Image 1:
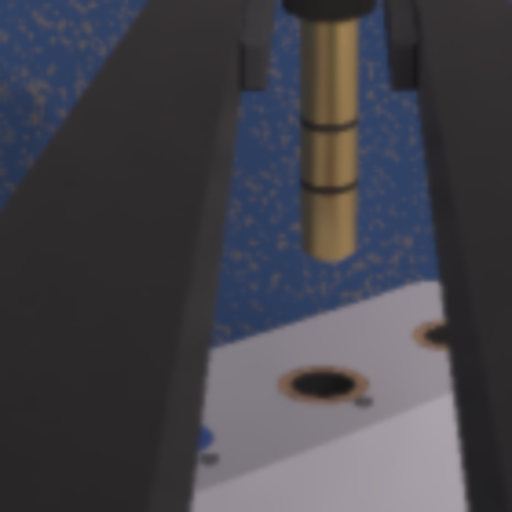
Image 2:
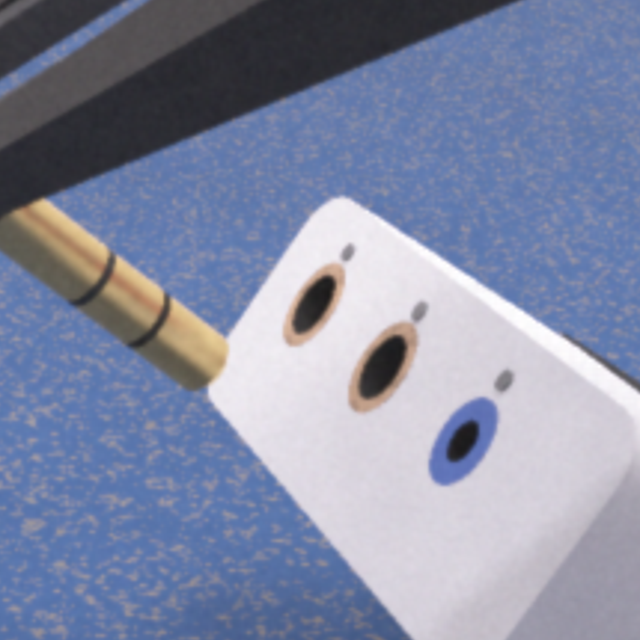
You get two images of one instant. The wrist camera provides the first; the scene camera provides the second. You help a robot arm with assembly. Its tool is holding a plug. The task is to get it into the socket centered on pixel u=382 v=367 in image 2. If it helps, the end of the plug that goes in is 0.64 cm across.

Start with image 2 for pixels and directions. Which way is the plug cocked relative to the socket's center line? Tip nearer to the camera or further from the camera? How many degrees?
7° further
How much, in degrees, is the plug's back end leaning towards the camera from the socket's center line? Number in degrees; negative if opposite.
7
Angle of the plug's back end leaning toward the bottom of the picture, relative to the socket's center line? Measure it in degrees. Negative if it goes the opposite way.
-6
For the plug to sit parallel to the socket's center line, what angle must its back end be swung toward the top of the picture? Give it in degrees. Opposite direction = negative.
-6
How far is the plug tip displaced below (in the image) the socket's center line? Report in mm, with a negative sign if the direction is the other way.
8.6
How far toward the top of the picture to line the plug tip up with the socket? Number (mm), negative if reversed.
8.6
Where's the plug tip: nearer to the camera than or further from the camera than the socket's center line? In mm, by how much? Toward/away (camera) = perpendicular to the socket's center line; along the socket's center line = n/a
10.5 mm further
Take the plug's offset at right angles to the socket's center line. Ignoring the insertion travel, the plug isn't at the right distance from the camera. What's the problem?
It's too far from the camera.
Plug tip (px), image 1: [329, 252]
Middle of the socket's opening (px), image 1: [323, 384]
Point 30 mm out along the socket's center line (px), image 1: [324, 118]
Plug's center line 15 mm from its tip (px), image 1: [329, 133]
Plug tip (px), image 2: [211, 368]
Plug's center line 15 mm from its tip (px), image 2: [103, 286]
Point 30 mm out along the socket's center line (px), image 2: [130, 211]
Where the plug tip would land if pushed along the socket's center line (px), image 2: [292, 417]
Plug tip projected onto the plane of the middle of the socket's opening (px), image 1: [328, 335]
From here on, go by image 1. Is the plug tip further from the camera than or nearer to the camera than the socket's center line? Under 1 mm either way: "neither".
Further
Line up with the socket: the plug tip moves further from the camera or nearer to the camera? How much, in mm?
13.6 mm nearer
